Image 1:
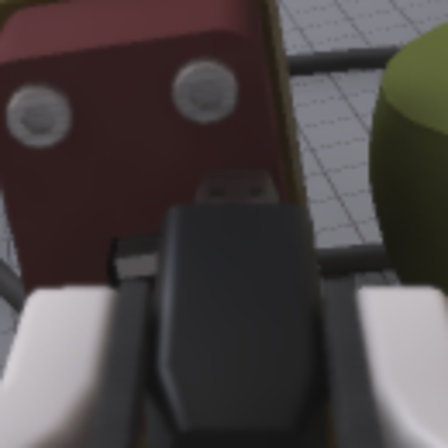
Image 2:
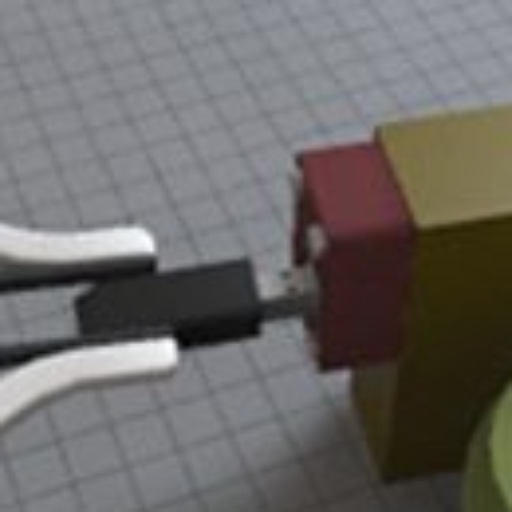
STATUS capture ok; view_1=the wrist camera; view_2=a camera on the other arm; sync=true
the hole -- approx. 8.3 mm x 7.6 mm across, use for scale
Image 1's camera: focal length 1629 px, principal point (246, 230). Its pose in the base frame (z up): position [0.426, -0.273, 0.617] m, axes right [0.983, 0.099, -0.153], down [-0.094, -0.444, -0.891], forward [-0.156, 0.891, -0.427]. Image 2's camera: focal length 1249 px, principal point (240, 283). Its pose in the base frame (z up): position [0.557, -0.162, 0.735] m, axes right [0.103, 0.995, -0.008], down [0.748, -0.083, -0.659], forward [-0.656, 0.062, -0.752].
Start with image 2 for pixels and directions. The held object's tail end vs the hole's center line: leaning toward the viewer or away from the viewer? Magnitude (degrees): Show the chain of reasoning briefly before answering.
If it were straight, the held object would be seen about 79° from end-on
It's seen about 79° from end-on
Its tail end leans 79 - 79 = 0°
=> 0 degrees
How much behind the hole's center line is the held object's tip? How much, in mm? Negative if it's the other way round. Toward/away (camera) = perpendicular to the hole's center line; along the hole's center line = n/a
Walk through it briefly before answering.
Image 2: leading end at (316, 287), hole at (307, 270)
Image 1: leading end at (236, 201), hole at (148, 268)
Let g be the gap along the axis, d the offset away from image 2's camera, and s the offset downward in image 2
s ≈ 3.5 mm
In image 2 it looks -1.2 mm out along the axis: 0.98 g + 0.19 d = -1.2
In image 1 it looks -7.2 mm out along the axis: 0.45 g + 0.81 d + 0.37 s = -7.2
Solving: g = 0.9 mm, d = -11.0 mm
=> -11.0
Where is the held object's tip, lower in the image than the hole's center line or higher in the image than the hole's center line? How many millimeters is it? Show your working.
Leading end at (316, 287), hole at (307, 270)
Gap along the axis ≈ 0.9 mm
Pushed straight in, it lands at (320, 286)
Its miss has a component of 17.6 px toward the bottom of the picture
Scale that way ≈ 5.05 px/mm
Offset = 17.6 / 5.05 = 3.5 mm
=> 3.5 mm lower
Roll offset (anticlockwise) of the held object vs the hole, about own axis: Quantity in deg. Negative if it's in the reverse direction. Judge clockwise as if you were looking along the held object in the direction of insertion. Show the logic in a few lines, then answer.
Across its leading end, its midline runs from (311, 270) to (321, 304)
Matched to the hole, that would run from (311, 272) to (321, 302)
So it's rolled about 9° clockwise
=> -9
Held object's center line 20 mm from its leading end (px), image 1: (237, 299)
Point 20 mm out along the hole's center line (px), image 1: (137, 371)
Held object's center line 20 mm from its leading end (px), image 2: (214, 304)
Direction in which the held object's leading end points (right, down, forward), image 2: [0.98, -0.16, 0.13]
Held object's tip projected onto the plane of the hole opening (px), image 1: (236, 198)
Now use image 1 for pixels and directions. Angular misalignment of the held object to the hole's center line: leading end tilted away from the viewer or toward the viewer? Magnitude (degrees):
0 degrees
